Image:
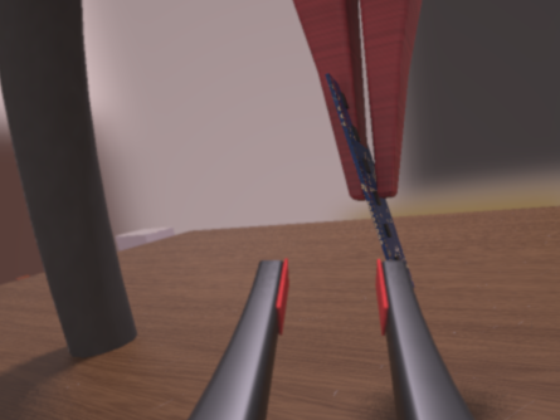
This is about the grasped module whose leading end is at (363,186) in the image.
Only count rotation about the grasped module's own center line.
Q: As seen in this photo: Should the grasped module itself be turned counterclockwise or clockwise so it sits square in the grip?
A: clockwise
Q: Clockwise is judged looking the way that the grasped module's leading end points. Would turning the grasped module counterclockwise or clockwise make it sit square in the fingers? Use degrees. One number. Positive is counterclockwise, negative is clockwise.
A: 14
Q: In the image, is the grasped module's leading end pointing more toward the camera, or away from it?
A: toward
